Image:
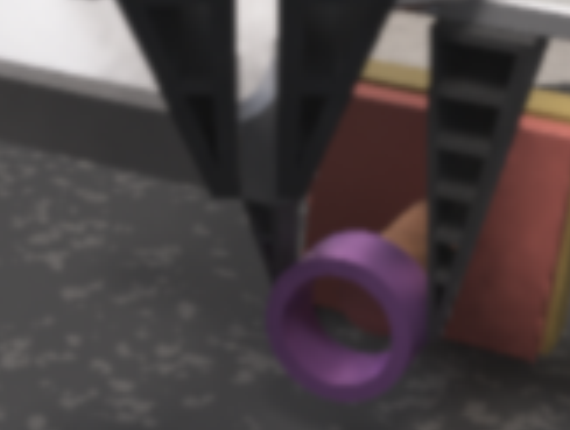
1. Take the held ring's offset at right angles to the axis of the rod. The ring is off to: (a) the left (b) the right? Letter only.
a
